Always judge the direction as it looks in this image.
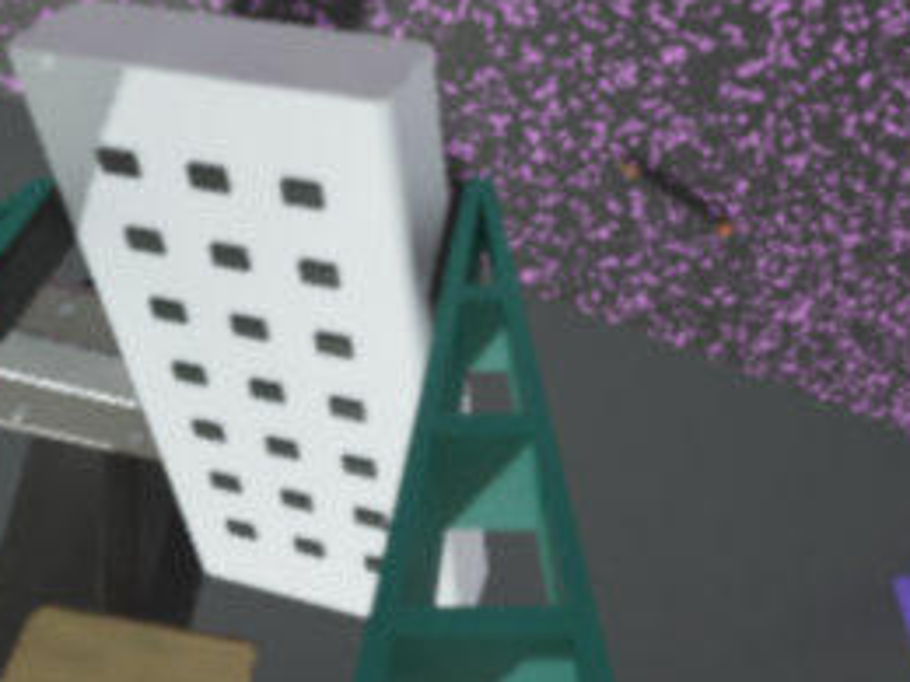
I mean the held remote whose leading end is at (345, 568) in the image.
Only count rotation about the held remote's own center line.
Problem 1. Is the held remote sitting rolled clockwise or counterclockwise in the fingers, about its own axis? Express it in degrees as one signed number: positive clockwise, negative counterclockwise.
14
